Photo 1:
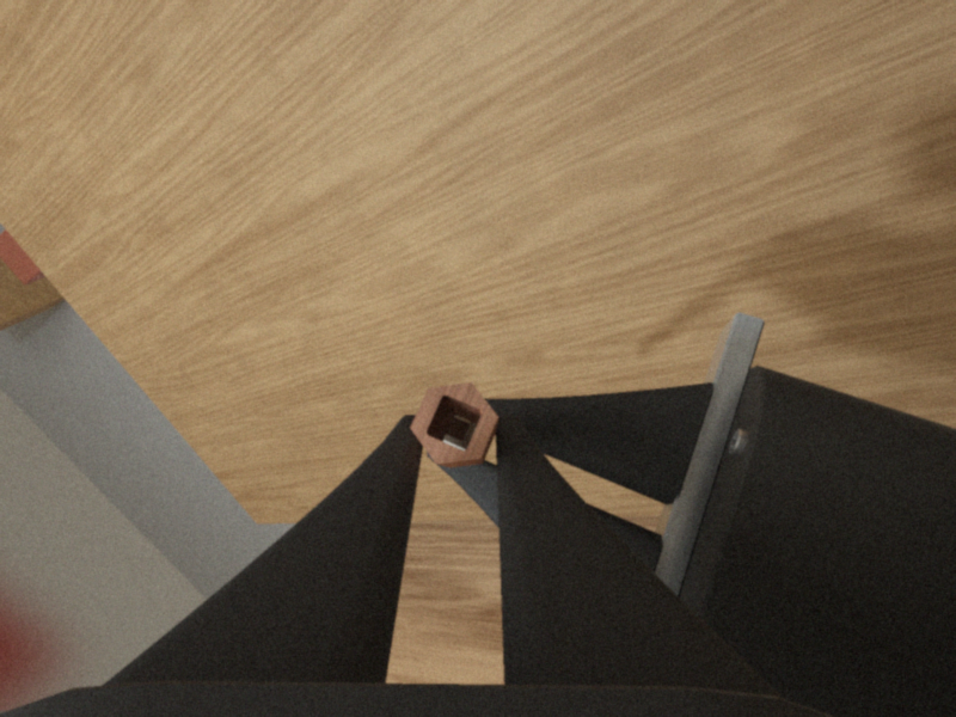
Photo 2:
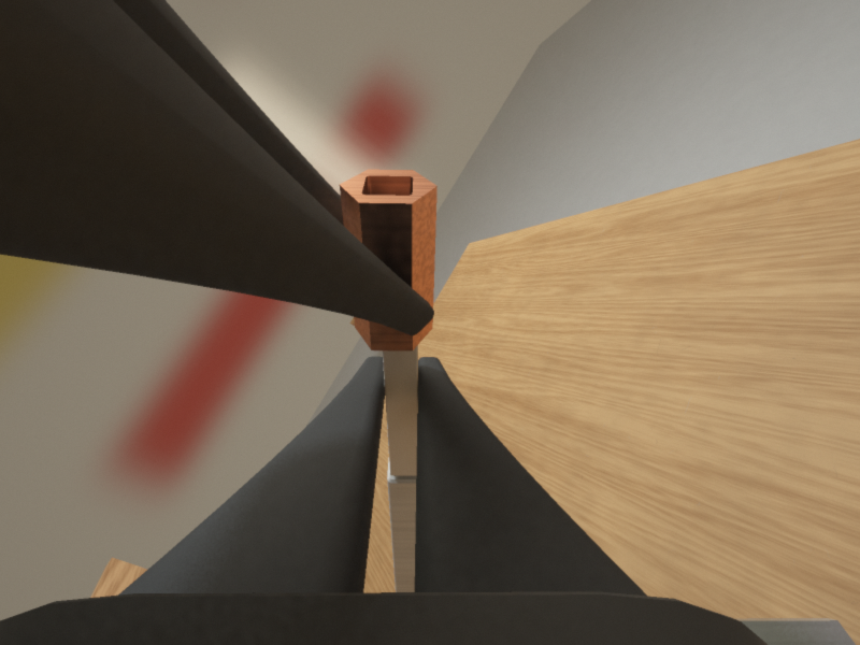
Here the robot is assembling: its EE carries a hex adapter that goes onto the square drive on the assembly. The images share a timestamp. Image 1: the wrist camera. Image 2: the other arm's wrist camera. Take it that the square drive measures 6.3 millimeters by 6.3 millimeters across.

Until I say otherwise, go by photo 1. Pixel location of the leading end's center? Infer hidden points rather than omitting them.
[463, 436]

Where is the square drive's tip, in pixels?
[457, 428]

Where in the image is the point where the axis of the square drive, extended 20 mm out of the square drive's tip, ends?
[450, 417]

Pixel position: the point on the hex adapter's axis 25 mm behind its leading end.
[454, 422]

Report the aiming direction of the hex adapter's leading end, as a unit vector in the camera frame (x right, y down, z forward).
[0.02, 0.23, 0.97]

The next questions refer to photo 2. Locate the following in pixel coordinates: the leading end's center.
[393, 329]

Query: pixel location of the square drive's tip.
[400, 324]

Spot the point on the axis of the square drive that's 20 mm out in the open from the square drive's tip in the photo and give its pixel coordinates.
[397, 221]

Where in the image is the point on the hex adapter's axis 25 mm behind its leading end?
[388, 191]

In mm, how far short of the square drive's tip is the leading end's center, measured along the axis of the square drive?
0 mm

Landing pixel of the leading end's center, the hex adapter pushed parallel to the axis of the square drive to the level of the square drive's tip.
[394, 330]

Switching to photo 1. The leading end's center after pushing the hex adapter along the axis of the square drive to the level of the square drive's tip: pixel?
[463, 436]

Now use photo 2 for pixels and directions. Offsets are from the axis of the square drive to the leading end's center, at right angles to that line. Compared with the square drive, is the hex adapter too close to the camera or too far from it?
Too close

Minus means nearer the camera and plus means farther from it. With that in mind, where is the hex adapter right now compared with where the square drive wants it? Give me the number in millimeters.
-2 mm

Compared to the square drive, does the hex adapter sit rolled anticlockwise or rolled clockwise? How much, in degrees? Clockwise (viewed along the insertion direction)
0.0°

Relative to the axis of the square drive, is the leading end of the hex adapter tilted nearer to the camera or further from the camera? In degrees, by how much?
nearer, 0.1°

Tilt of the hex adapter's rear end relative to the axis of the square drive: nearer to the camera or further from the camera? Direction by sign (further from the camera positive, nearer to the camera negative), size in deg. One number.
0.1
